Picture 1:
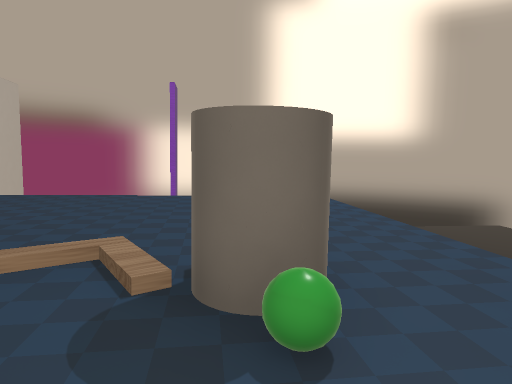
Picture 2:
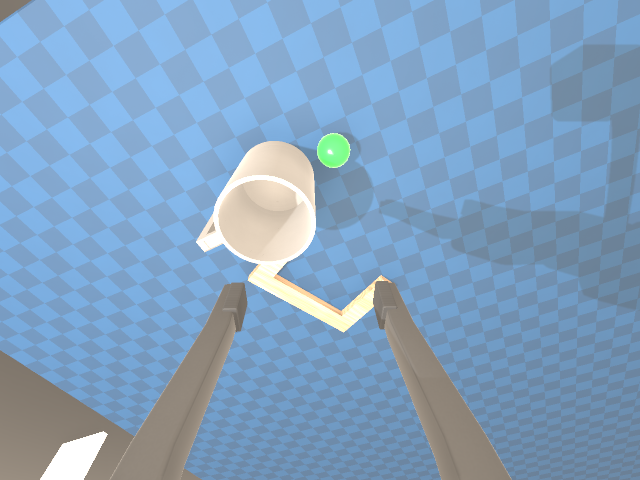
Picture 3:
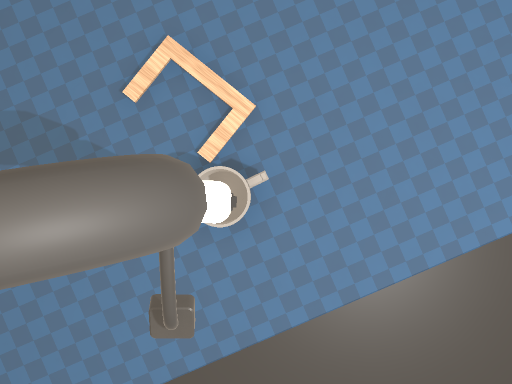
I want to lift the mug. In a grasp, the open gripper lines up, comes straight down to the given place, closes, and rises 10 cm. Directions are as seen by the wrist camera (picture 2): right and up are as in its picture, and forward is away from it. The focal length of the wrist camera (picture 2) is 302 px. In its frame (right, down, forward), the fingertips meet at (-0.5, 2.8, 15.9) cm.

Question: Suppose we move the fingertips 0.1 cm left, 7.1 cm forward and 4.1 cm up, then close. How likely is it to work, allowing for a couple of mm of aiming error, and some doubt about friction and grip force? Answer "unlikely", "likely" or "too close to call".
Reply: unlikely

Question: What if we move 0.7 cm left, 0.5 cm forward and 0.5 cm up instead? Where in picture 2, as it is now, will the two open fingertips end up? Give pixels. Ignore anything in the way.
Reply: (235, 282) and (359, 281)

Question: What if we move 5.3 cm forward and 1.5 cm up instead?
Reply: (264, 258) and (360, 257)

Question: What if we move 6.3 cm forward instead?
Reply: (267, 278) and (358, 277)

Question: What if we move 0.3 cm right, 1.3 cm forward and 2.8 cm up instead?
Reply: (258, 239) and (375, 238)
